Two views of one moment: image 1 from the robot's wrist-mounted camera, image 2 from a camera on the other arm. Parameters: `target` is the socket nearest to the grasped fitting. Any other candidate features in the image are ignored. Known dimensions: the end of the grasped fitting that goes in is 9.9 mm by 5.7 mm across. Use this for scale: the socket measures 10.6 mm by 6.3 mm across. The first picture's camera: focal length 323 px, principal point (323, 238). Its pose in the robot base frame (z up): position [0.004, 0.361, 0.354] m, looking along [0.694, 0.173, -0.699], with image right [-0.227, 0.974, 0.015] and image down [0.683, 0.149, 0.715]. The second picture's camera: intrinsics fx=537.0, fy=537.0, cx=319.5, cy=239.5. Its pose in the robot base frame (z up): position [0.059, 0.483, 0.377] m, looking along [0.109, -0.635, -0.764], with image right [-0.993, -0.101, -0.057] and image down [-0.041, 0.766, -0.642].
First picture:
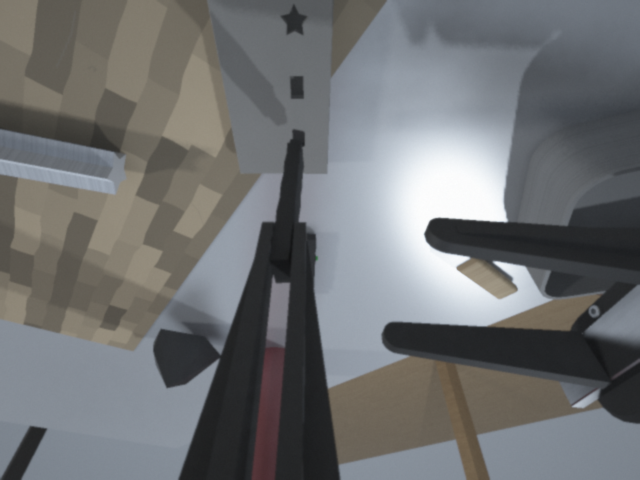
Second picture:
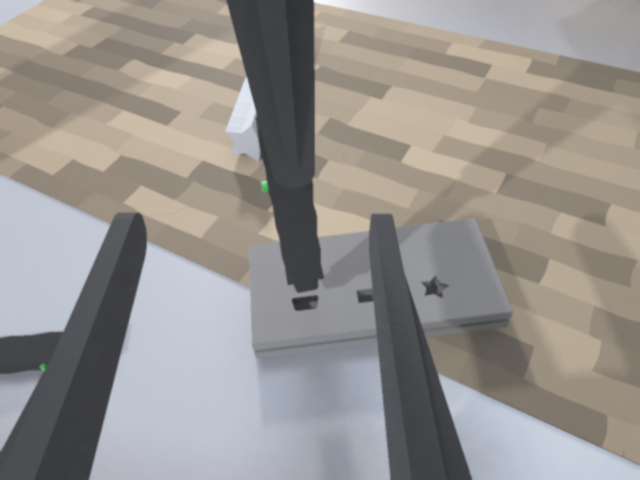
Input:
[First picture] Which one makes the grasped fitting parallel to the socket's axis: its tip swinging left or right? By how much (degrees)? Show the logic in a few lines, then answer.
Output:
Tip at (296, 147)
50 mm back along its center line: (288, 218)
If it were straight, that would be at (291, 217)
The difference has a component of 2.9 px left
At about 2.68 px/mm, that's 2.9 / 2.68 = 1.1 mm
Its rear end leans asin(1.1 / 50) = 1° that way, so its tip points right
Answer: 1° left

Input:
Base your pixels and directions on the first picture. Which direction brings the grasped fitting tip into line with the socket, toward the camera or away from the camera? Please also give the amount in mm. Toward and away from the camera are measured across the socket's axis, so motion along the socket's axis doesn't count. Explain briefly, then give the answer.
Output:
The first picture: tip at (296, 147), socket at (298, 139)
The second picture: tip at (306, 285), socket at (305, 303)
Let g be the gap along the axis, d the offset away from the first picture's camera, and s the offset to the right in the first picture
s ≈ -0.6 mm
In the first picture it looks 4.1 mm out along the axis: 0.48 g + 0.88 d = 4.1
In the second picture it looks 1.3 mm across the axis (right is positive): -0.99 d - 0.13 s = 1.3
Solving: g = 10.8 mm, d = -1.2 mm
Answer: 1.2 mm away

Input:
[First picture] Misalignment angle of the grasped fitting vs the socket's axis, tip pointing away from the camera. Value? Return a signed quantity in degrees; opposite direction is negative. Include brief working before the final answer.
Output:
Tip at (296, 147)
50 mm back along its center line: (288, 218)
If it were straight, that would be at (291, 217)
The difference has a component of 2.0 px away from the camera
At about 1.98 px/mm, that's 2.0 / 1.98 = 1.0 mm
Its rear end leans asin(1.0 / 50) = 1° that way, so its tip points toward the camera
Answer: -1
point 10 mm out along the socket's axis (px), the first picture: (298, 149)
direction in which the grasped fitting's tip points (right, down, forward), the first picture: [0.01, -0.73, 0.69]
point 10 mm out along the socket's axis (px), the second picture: (303, 288)
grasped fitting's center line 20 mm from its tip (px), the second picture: (300, 251)
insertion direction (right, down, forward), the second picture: [0.06, 0.64, 0.76]
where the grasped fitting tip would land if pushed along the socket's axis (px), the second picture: (308, 301)
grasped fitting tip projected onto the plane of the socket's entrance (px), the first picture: (297, 136)
